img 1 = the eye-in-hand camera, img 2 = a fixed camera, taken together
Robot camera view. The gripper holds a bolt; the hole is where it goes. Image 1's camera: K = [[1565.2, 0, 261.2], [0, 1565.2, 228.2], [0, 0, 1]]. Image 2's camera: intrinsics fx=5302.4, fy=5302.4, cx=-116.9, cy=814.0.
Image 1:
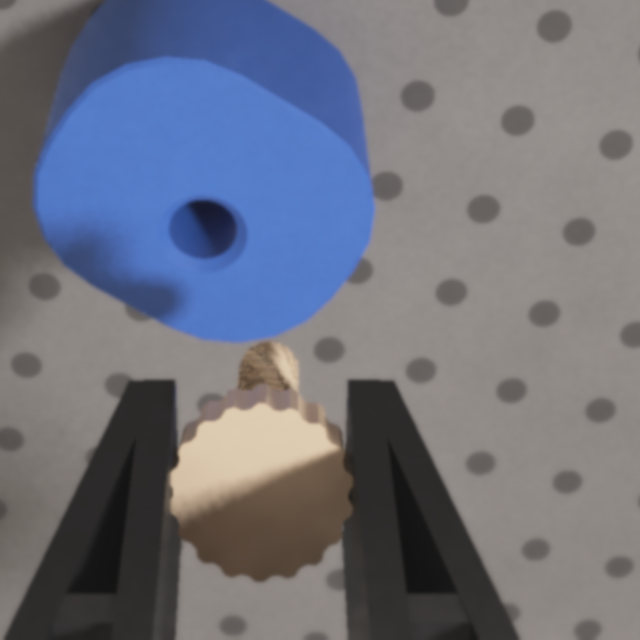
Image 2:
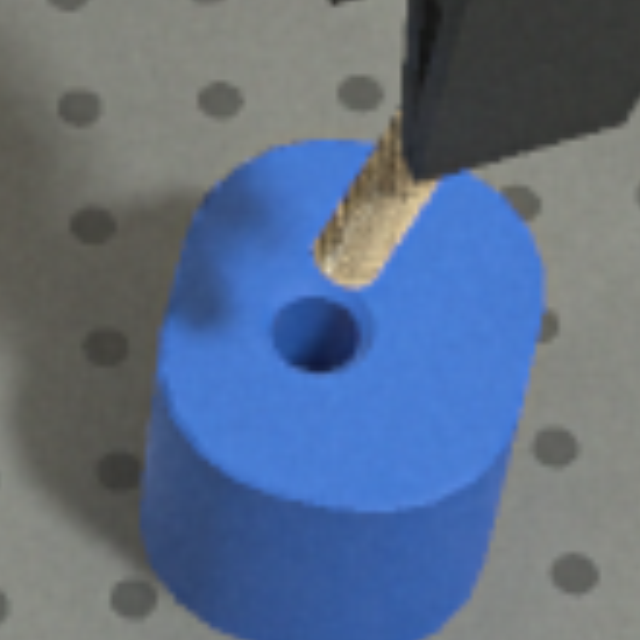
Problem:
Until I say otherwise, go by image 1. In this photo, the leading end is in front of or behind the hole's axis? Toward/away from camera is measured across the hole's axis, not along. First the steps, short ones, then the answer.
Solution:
Image 1: leading end at (268, 368), hole at (202, 234)
Image 2: leading end at (343, 261), hole at (316, 327)
Let g be the gap along the axis, d the offset away from image 1's camera, and s the offset to the right in image 1
s ≈ 6.2 mm
In image 1 it looks 10.9 mm out along the axis: 0.5 g + 0.86 d - 0.04 s = 10.9
In image 2 it looks 4.7 mm out along the axis: 0.54 g - 0.39 d - 0.75 s = 4.7
Solving: g = 18.8 mm, d = 2.0 mm
Answer: behind
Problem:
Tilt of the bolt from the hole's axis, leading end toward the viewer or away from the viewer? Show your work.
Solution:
If it were straight, the bolt would be seen about 35° from end-on
It's seen about 15° from end-on
Its tail end leans 35 - 15 = 20° toward the viewer, so its leading end points away from the viewer
Answer: away
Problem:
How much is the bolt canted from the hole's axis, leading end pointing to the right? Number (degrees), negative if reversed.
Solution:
2
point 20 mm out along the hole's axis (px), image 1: (194, 355)
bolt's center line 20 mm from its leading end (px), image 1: (264, 438)
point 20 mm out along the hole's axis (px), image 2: (342, 170)
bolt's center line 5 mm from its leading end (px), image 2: (373, 215)
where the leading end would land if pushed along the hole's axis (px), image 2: (318, 404)
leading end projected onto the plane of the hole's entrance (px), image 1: (268, 255)
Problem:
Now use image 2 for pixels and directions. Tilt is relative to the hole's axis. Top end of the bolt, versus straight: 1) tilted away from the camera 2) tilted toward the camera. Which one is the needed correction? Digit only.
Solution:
2
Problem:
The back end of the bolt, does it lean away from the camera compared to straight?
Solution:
Yes
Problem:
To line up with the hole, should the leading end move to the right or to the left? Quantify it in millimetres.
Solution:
1.1 mm left
